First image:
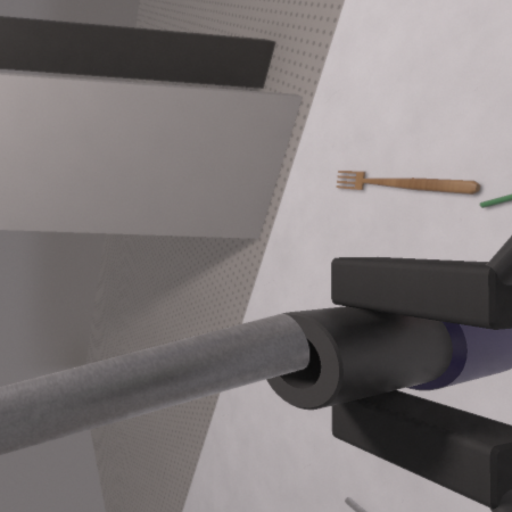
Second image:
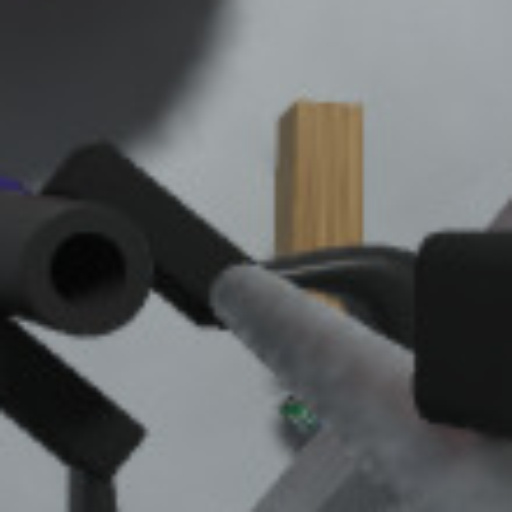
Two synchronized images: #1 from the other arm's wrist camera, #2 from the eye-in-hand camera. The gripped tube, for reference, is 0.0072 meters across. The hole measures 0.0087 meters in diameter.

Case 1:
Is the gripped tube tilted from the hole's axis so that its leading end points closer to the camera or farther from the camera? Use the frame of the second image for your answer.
Farther
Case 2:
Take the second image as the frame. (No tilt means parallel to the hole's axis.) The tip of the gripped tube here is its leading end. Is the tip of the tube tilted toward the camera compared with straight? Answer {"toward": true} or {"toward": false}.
{"toward": false}
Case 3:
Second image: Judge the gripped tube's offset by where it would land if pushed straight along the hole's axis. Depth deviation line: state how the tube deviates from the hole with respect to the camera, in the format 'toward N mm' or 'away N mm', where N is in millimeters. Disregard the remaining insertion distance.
away 11.5 mm
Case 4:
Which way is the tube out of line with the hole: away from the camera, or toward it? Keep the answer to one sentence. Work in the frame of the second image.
It is out of line away from the camera.
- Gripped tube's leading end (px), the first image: x=290, y=341
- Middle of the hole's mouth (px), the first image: x=295, y=360
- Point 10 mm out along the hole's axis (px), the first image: x=251, y=367
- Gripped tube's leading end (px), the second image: x=247, y=298
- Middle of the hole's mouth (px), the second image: x=88, y=270
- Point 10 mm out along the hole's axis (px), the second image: x=125, y=279
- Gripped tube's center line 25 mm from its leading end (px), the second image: x=271, y=317
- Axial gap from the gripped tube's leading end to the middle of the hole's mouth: 13.9 mm
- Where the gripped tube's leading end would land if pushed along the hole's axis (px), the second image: x=188, y=284
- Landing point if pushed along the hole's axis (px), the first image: x=356, y=331
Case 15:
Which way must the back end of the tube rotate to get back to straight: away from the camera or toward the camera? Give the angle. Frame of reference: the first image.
Toward the camera, 21°
